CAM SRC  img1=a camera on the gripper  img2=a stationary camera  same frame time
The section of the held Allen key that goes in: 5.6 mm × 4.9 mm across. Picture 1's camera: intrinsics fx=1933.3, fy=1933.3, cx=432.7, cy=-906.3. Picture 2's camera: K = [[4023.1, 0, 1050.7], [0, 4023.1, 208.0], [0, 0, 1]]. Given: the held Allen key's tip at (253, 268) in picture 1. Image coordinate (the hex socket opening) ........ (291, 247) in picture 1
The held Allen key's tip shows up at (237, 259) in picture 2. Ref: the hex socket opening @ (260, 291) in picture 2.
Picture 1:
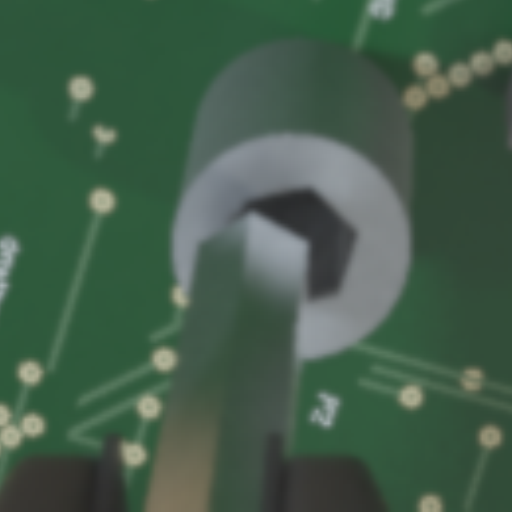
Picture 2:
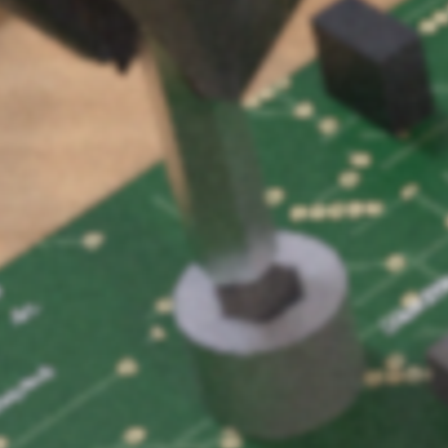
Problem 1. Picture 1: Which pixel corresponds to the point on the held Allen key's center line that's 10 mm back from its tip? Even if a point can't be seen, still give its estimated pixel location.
(228, 438)
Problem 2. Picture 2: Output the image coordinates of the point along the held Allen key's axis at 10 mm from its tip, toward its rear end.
(207, 141)
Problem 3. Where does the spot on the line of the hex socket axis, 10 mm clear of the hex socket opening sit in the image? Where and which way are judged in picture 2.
(230, 175)
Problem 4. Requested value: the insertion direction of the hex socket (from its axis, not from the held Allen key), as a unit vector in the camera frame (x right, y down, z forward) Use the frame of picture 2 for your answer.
[0.05, 0.73, 0.68]
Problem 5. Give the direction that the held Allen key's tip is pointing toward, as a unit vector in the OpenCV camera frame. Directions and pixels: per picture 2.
[0.05, 0.74, 0.67]
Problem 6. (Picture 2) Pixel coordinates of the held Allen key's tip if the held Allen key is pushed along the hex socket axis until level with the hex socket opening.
(242, 281)
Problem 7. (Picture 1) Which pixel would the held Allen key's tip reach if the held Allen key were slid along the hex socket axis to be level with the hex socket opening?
(257, 239)
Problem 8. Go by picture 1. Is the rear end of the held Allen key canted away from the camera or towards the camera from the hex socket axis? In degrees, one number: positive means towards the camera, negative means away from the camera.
0
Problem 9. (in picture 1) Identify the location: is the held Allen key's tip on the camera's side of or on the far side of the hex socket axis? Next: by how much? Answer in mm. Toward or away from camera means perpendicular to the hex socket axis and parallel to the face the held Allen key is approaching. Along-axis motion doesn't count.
camera's side, 0.2 mm
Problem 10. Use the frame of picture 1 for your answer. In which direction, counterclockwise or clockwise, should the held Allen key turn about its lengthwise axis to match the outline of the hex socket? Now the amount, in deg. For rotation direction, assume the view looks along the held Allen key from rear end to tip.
clockwise, 17°
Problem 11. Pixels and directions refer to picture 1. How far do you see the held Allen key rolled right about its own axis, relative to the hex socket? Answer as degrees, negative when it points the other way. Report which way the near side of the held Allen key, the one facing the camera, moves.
-17
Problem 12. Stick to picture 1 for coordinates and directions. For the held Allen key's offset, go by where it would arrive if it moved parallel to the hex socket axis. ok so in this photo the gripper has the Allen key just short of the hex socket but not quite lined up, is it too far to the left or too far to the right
too far to the left
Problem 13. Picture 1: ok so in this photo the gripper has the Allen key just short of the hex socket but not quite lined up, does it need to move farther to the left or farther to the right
farther to the right
